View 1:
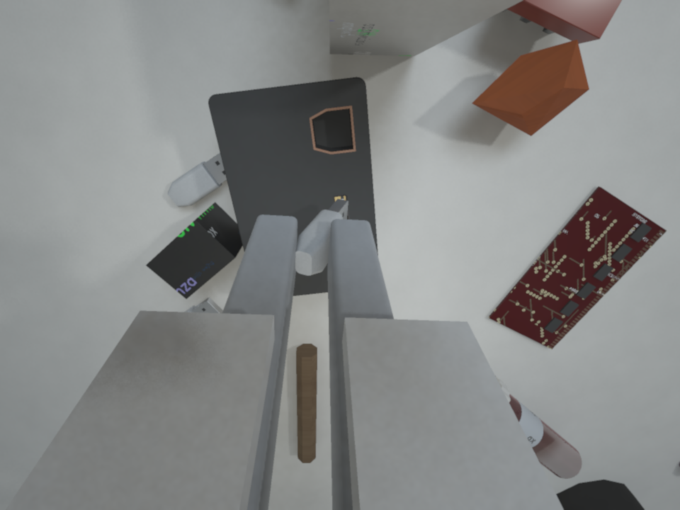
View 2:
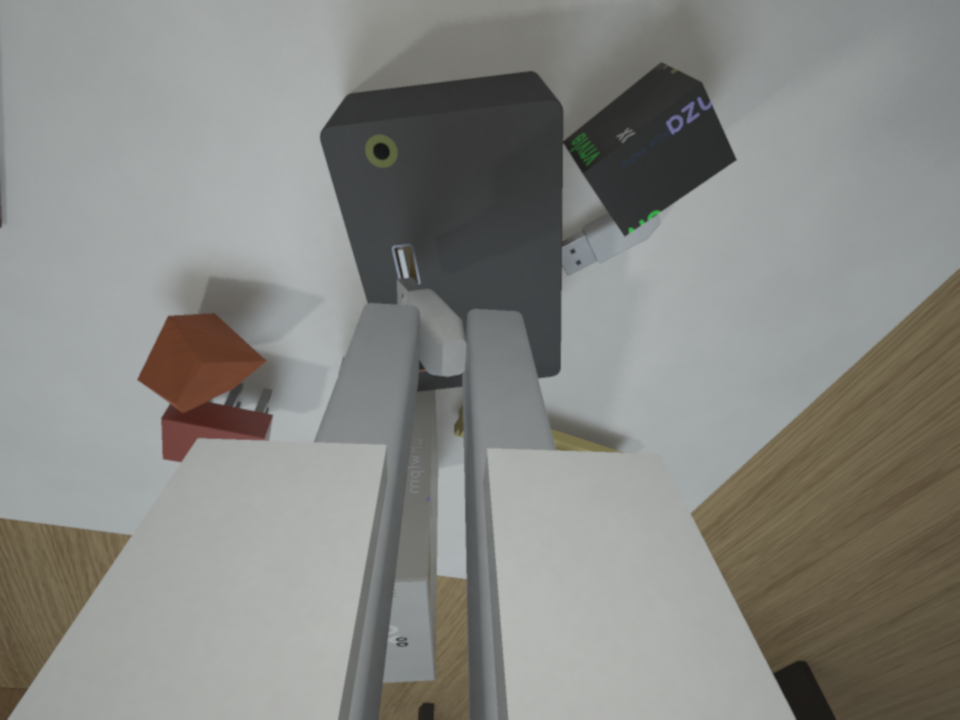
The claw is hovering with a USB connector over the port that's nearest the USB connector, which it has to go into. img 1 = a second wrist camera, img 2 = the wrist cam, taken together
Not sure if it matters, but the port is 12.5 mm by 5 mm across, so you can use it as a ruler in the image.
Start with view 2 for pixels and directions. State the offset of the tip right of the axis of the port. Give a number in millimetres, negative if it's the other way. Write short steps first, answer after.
Tip at (405, 298), port at (406, 266)
Gap along the axis ≈ 13.2 mm
Pushed straight in, it lands at (408, 274)
Its miss has a component of 2.5 px right
Scale that way ≈ 3.45 px/mm
Offset = 2.5 / 3.45 = 0.7 mm
So: 0.7

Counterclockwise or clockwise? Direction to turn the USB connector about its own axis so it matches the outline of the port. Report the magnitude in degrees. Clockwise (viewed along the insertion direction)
11 degrees counterclockwise

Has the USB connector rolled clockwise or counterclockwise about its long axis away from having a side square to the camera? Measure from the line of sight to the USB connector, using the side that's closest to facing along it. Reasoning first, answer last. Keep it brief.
Across its tip, its midline runs from (397, 299) to (413, 297)
Square to the camera, that would run from (398, 303) to (411, 293)
So it's rolled about 35° clockwise
So: clockwise

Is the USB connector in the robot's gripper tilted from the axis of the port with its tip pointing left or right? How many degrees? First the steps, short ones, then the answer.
Tip at (405, 298)
30 mm back along its center line: (443, 345)
If it were straight, that would be at (397, 369)
The difference has a component of 43.0 px right
At about 4.42 px/mm, that's 43.0 / 4.42 = 9.7 mm
Its rear end leans asin(9.7 / 30) = 19° that way, so its tip points left
So: 19 degrees left

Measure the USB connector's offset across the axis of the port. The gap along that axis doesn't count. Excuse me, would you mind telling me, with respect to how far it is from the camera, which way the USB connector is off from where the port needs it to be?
Too far from the camera

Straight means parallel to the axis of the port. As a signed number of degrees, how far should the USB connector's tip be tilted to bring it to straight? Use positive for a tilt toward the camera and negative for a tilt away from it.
+14°

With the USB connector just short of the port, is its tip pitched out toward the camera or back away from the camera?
Back away from the camera
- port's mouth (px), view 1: (341, 210)
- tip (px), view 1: (342, 213)
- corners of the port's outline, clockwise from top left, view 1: (334, 197), (345, 195), (348, 223), (337, 224)
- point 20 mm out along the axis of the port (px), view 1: (343, 225)
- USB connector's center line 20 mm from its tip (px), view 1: (323, 237)
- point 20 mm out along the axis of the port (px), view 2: (401, 303)
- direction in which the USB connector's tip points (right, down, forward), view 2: [-0.41, -0.45, 0.79]
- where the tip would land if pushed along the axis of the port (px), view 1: (341, 204)
